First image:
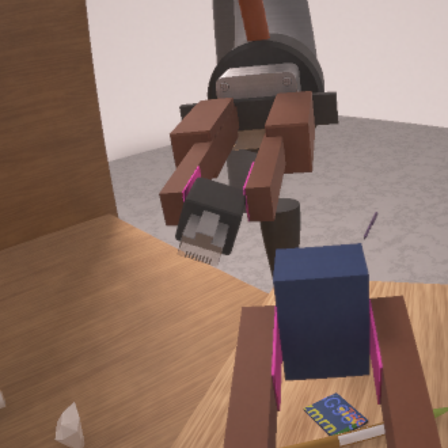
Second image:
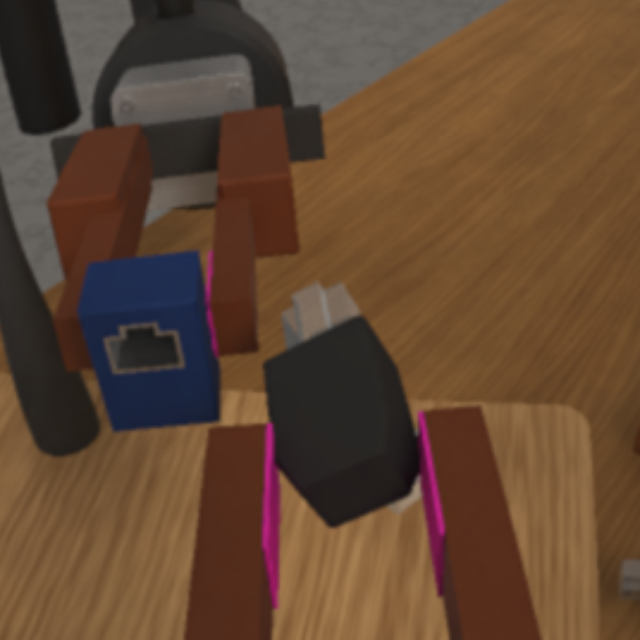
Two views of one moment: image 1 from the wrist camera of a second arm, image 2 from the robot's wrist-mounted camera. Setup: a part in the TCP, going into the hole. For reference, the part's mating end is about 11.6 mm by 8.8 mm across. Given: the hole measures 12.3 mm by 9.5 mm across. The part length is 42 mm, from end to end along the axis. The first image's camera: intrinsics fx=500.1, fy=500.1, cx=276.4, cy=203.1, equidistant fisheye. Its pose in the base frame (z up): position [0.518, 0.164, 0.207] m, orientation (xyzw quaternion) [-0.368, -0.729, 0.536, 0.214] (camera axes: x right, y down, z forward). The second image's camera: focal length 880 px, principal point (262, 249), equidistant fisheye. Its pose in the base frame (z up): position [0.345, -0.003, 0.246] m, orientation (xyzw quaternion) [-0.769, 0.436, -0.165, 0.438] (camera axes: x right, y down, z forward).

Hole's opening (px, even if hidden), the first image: (322, 280)
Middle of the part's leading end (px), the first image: (199, 251)
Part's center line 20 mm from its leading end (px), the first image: (209, 222)
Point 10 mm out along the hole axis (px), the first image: (321, 262)
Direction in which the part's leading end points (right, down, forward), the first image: [-0.01, 0.36, -0.93]
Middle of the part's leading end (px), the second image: (319, 309)
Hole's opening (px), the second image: (144, 352)
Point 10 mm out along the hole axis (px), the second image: (140, 388)
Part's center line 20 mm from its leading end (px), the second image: (335, 386)
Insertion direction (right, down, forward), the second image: [-0.04, -0.53, 0.85]
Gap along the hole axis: 4.6 mm
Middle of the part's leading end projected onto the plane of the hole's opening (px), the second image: (317, 294)
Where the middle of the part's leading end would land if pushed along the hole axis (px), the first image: (196, 259)

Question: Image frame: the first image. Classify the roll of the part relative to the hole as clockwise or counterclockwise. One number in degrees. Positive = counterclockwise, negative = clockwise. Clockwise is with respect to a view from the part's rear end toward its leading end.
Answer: 24

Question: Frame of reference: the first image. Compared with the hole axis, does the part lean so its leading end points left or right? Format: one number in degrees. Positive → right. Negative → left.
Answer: 2

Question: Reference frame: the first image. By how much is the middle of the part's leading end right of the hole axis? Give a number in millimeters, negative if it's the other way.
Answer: -33.7

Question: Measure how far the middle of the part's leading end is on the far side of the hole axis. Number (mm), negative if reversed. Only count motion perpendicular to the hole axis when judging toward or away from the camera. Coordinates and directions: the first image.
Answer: -0.6

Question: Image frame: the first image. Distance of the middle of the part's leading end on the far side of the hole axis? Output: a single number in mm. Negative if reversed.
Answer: -0.6
